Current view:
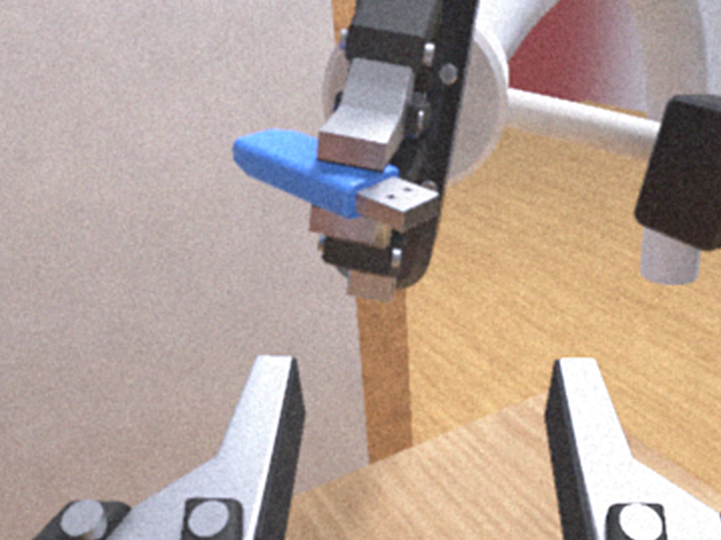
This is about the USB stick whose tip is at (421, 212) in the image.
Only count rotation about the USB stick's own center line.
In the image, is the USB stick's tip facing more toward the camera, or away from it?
Toward
